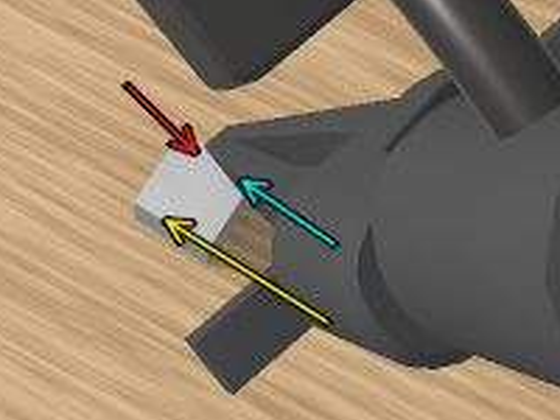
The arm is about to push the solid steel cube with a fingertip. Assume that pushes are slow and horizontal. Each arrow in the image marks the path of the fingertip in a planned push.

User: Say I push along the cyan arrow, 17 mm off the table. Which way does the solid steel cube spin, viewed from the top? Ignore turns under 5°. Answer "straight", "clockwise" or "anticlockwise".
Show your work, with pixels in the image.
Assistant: The push goes from (334, 244) to (243, 181).
In the image, it goes mostly left.
The center of mass is at (194, 198).
The push's line passes above the center of mass.
Pushing left, above the center of mass, turns it counterclockwise.
Answer: anticlockwise
